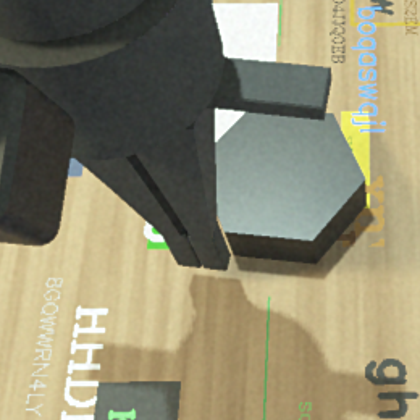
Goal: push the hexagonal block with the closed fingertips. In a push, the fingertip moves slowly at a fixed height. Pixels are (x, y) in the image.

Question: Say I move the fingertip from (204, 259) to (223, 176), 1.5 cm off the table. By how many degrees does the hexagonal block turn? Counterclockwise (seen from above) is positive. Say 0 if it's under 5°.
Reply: -28
